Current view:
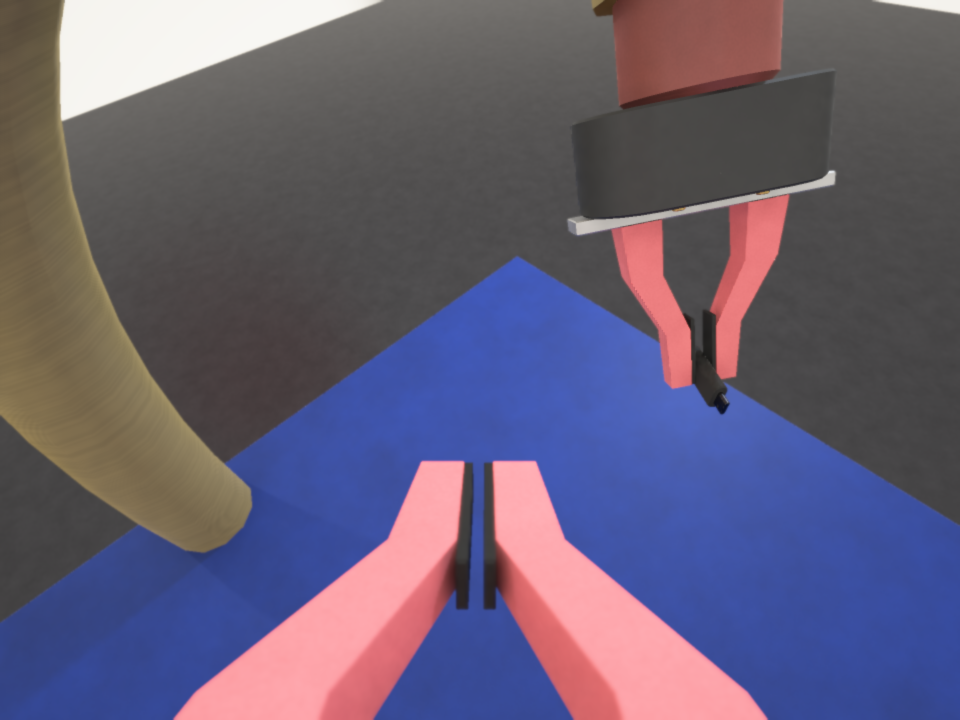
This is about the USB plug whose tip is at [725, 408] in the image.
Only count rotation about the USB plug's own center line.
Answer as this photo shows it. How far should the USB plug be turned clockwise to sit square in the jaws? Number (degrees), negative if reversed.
-10
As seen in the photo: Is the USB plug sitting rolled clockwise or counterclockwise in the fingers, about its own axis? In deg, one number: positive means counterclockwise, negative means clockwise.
-10
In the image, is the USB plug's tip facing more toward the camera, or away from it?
toward
